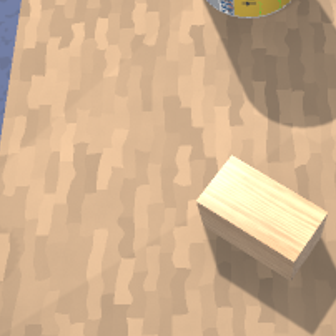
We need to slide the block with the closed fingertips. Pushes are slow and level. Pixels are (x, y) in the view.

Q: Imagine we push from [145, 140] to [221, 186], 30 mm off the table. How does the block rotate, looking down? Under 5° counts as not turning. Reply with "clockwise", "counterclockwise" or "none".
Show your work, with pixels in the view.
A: In the view, it goes mostly right.
The center of mass is at [261, 219]. Projected to the push's height, it's at [261, 210].
The push's line passes through the center of mass.
Pushing right, through the center of mass, slides it with almost no turn.
Answer: none
